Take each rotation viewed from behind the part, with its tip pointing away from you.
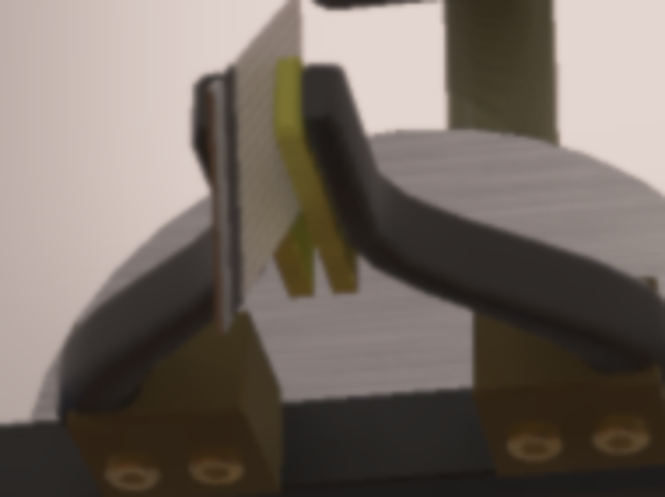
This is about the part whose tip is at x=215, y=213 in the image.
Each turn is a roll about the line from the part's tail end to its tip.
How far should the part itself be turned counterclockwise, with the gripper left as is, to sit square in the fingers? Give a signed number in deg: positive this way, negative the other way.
-5
